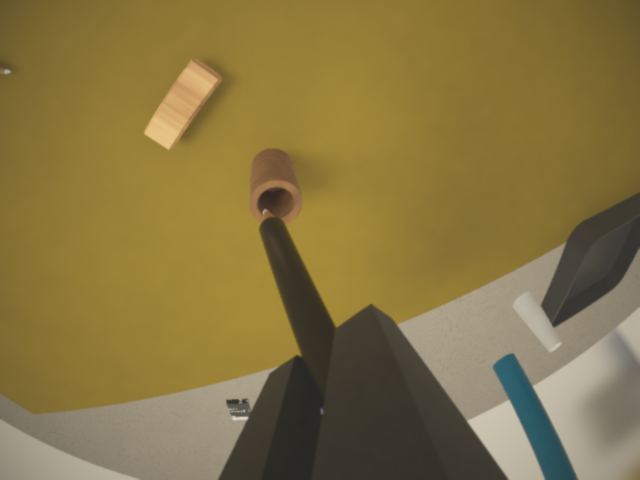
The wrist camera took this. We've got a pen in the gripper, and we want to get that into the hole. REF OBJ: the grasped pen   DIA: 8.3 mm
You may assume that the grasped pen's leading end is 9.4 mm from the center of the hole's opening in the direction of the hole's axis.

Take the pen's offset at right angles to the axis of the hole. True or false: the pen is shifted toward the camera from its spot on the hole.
True
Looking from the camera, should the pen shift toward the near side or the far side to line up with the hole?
Far side
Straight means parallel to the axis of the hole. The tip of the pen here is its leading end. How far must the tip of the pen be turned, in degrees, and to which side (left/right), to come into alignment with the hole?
8 degrees, right
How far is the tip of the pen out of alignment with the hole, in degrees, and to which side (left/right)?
8 degrees, left
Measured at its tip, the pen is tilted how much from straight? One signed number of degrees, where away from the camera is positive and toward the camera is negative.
+7°
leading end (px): [265, 210]
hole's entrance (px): [276, 204]
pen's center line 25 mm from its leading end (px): [279, 247]
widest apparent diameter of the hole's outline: 37 px
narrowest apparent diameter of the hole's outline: 32 px
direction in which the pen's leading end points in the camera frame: [-0.33, -0.50, 0.80]
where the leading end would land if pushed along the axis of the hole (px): [264, 196]
